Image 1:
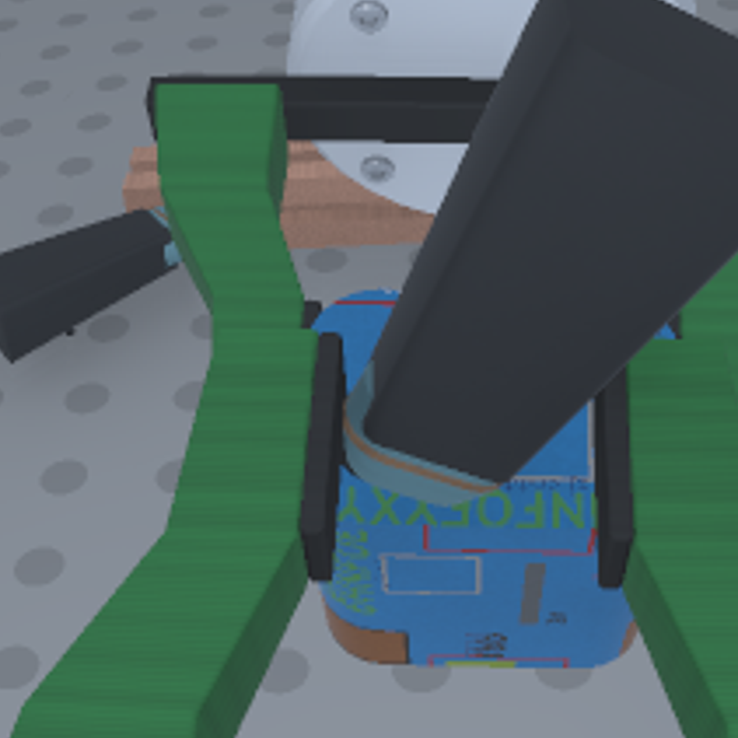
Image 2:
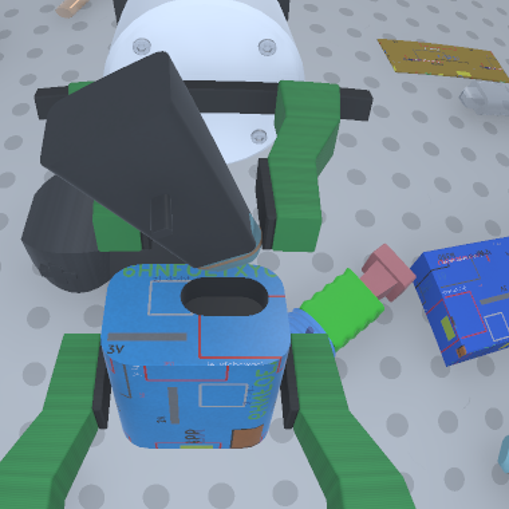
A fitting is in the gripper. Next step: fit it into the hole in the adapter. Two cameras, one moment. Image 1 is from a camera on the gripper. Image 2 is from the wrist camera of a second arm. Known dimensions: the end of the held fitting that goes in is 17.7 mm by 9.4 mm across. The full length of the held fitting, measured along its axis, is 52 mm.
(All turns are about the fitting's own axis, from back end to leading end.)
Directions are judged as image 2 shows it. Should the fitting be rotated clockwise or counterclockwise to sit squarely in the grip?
clockwise

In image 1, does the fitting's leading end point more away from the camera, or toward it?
away

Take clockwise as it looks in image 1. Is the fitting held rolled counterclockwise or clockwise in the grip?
counterclockwise
